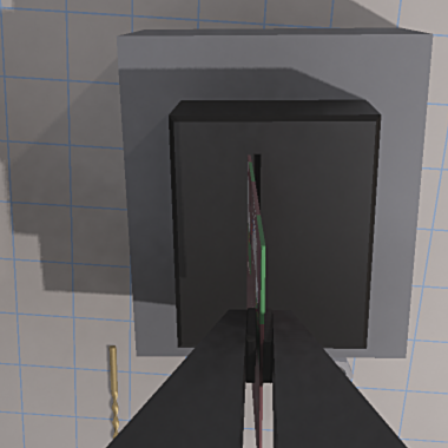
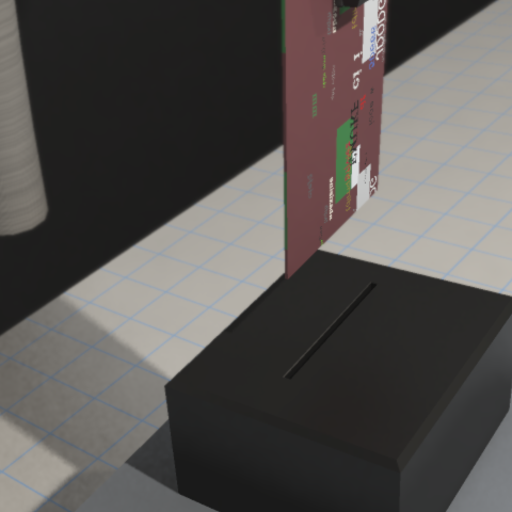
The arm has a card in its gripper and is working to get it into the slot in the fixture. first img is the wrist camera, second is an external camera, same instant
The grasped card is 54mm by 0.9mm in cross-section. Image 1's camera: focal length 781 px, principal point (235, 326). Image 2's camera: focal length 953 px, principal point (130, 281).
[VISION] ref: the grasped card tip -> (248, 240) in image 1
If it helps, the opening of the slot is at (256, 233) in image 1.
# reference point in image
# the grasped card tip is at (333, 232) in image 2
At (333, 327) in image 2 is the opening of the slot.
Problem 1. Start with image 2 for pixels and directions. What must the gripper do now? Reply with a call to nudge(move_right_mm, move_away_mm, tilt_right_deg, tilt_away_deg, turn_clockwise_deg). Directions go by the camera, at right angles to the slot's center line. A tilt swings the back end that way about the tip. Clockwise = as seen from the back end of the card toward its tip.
nudge(-0.5, -6.3, -2, 3, 0)
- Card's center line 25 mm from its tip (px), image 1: (251, 267)
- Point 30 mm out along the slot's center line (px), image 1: (256, 259)
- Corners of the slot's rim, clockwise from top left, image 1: (254, 156), (260, 156), (259, 305), (254, 305)
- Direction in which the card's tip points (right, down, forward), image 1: [-0.02, -0.41, 0.91]
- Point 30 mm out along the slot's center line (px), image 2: (332, 239)
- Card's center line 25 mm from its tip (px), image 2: (335, 154)
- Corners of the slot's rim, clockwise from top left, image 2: (370, 282), (376, 284), (290, 377), (284, 375)
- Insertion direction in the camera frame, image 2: [0.12, 0.84, 0.52]
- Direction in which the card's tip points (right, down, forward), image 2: [0.10, 0.82, 0.57]
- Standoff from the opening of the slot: 28.9 mm
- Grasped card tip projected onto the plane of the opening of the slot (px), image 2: (335, 315)
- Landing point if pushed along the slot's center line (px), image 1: (250, 217)
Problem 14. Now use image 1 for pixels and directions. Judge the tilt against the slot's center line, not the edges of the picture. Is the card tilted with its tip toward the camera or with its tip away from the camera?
It's tilted 2° with its tip toward the camera.
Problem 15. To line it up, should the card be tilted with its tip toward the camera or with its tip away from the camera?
Tilt it 2° with its tip away from the camera.
